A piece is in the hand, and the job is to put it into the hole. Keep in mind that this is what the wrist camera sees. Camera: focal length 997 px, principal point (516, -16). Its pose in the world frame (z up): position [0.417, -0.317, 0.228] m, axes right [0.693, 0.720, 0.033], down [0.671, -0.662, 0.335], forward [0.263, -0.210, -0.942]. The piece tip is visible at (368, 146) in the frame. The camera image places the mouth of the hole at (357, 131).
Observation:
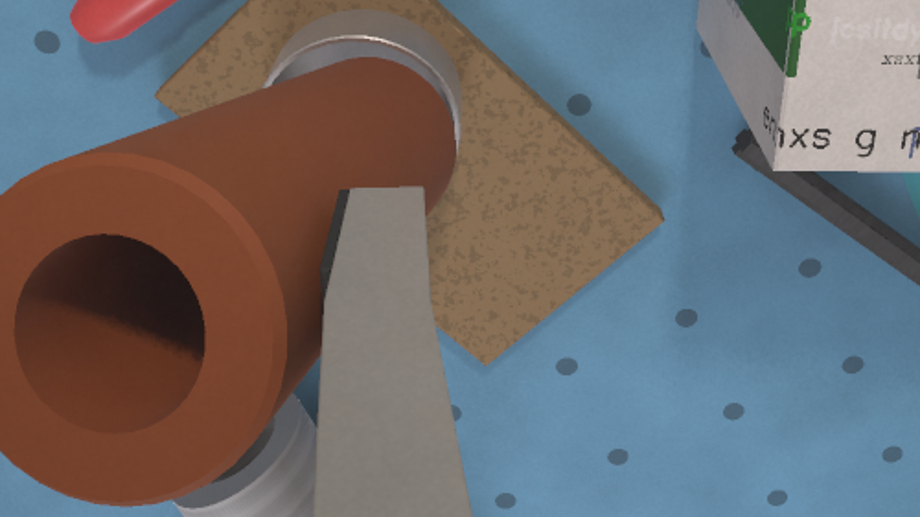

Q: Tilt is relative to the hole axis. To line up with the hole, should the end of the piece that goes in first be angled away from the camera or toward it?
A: toward
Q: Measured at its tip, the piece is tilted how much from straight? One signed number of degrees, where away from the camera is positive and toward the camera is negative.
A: +16°
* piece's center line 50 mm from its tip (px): (294, 199)
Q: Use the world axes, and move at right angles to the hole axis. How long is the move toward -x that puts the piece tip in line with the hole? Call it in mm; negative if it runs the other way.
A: 2
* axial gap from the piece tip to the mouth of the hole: 7 mm
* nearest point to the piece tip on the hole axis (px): (354, 145)
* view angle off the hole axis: 29°
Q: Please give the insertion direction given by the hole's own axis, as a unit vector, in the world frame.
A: [0.00, 0.00, -1.00]
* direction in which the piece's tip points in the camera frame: [0.11, -0.02, 0.99]
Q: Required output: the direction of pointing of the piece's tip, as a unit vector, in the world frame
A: [0.32, -0.12, -0.94]
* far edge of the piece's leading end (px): (343, 230)
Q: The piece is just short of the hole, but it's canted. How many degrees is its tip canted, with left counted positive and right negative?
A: -12°
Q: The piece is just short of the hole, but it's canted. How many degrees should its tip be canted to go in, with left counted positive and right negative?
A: +12°
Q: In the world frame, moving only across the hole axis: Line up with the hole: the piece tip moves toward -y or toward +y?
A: -y
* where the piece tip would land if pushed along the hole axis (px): (371, 131)
